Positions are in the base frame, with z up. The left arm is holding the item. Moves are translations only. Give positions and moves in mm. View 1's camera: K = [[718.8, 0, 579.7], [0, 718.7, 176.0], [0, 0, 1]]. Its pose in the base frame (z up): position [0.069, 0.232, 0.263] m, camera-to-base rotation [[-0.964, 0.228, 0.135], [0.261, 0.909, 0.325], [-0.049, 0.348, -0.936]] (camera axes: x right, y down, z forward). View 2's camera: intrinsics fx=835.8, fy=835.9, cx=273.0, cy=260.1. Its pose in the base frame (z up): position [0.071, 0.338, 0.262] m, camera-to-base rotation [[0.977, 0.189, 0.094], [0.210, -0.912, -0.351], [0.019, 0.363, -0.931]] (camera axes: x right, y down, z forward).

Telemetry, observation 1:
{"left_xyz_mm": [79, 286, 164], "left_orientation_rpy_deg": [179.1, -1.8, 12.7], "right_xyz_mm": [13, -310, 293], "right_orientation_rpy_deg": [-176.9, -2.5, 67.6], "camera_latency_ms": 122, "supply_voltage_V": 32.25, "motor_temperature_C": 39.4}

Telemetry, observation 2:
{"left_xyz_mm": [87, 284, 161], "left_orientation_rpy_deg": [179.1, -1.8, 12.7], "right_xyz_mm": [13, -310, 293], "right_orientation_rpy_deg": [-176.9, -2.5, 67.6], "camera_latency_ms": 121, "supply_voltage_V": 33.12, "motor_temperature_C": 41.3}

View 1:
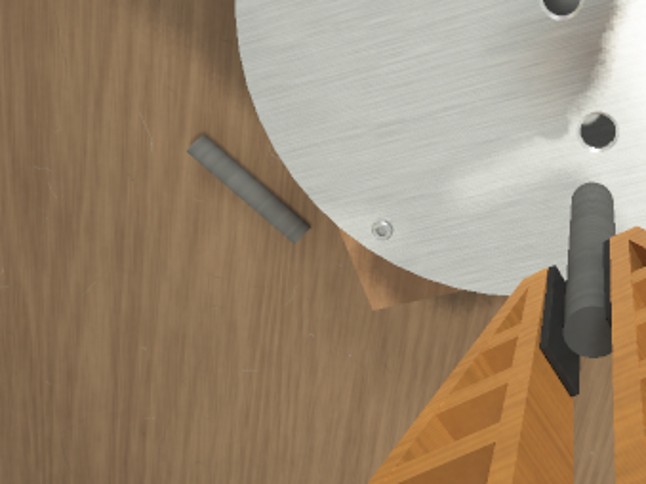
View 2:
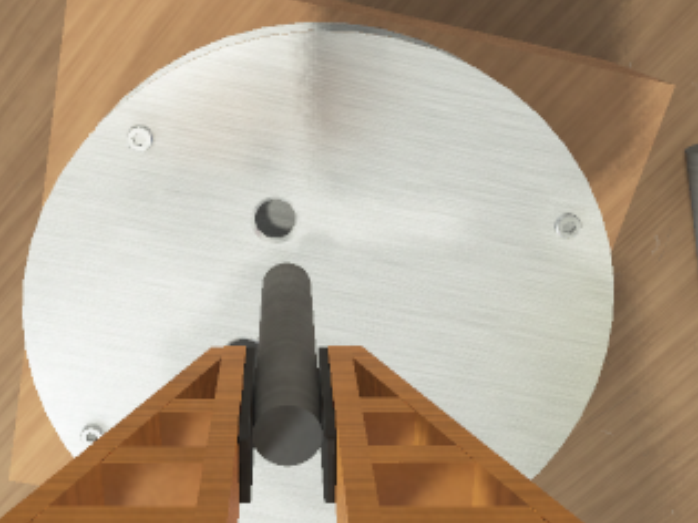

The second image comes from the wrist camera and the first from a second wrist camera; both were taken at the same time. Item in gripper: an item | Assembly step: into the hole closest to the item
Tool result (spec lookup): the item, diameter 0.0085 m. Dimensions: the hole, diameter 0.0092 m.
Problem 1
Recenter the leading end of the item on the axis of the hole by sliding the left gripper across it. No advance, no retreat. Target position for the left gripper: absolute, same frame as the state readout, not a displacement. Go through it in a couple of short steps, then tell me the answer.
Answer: Now at [87, 284, 161]
Move by [-1, -2, 0]
x: 87 - 1 = 86
y: 284 - 2 = 282
z: 161 + 0 = 161
=> [86, 282, 161]
